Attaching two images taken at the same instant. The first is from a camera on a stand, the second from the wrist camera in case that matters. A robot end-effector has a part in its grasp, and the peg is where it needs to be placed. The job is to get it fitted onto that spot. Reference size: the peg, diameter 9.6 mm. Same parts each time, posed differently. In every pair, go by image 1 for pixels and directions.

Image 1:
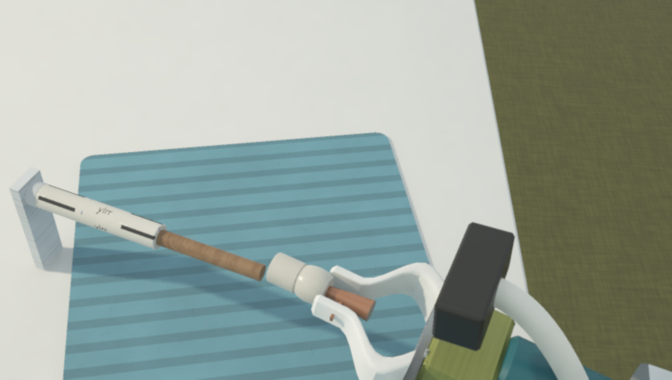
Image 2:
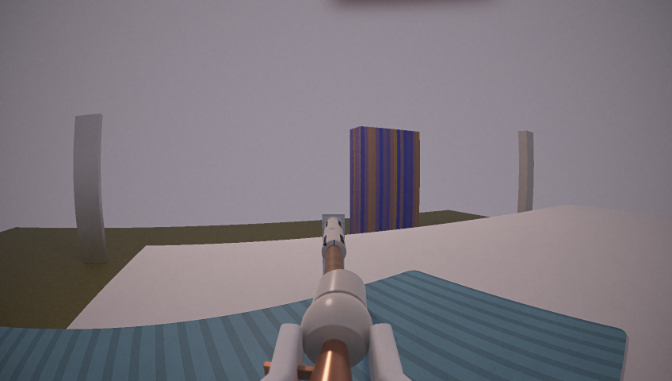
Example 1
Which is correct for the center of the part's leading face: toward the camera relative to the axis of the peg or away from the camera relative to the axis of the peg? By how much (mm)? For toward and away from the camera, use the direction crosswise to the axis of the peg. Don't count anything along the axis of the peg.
toward, 3.7 mm

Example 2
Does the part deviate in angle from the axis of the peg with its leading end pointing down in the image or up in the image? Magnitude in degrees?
up, 5°

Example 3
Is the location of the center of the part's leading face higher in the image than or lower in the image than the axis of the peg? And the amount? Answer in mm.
higher, 5.4 mm
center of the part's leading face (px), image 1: (273,266)
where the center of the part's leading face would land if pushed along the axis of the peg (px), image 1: (263,263)
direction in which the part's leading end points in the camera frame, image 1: [-0.89, -0.37, 0.26]

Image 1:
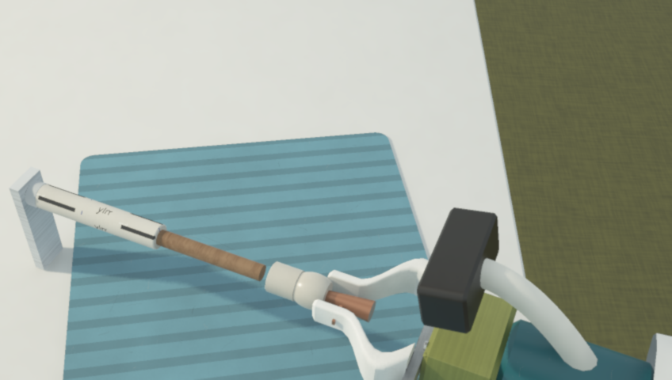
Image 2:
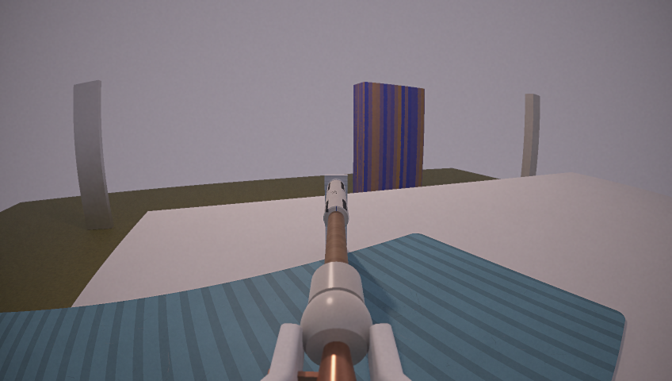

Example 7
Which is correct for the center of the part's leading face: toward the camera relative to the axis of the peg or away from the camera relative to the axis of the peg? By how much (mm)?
0.0 mm

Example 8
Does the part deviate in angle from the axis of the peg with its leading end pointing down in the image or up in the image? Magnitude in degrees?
0°

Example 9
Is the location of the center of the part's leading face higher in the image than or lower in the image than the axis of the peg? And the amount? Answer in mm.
0.0 mm
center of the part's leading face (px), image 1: (271,276)
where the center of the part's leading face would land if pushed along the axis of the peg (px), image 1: (262,273)
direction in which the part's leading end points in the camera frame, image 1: [-0.92, -0.29, 0.25]

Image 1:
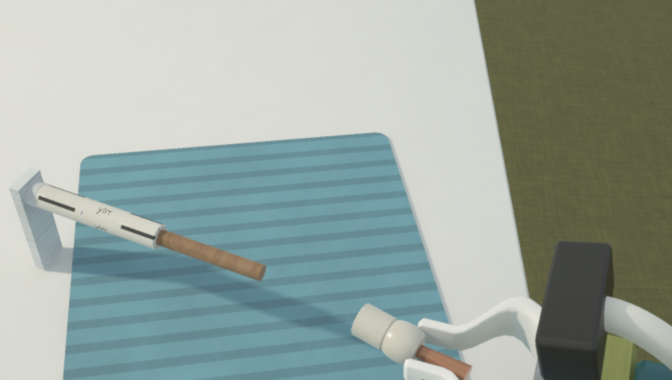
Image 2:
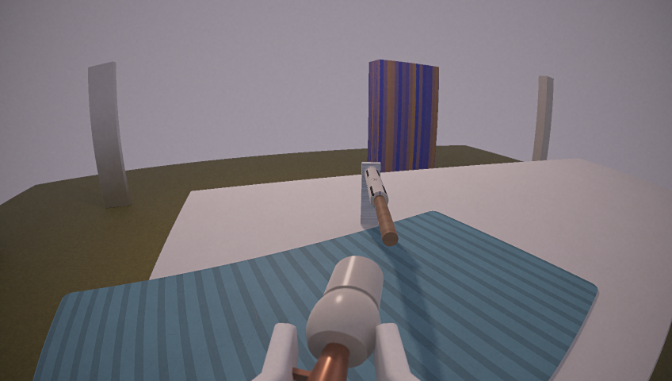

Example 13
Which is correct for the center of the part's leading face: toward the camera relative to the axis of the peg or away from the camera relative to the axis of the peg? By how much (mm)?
toward, 28.7 mm

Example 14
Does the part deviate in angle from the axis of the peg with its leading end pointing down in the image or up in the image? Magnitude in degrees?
up, 9°

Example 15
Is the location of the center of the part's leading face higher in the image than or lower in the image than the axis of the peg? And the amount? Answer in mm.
lower, 5.4 mm
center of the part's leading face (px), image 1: (360,318)
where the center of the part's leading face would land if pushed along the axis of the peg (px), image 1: (243,277)
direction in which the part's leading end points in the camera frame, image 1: [-0.84, -0.41, 0.35]

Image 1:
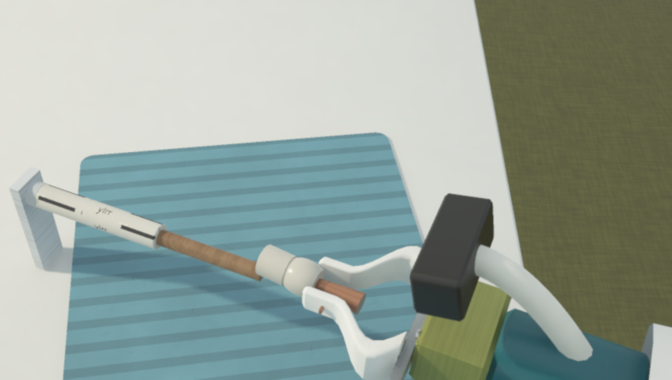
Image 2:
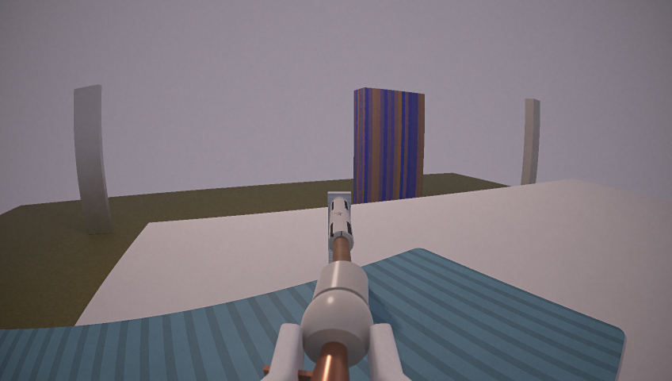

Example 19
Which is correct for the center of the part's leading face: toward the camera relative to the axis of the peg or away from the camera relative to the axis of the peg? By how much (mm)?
toward, 10.7 mm

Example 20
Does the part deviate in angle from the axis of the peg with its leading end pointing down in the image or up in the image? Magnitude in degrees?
up, 5°

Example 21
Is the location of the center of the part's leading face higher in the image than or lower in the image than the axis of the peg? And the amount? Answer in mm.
higher, 7.4 mm
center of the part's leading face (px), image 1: (263,259)
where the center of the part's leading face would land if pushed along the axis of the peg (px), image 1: (261,258)
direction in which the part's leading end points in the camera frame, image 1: [-0.89, -0.37, 0.28]
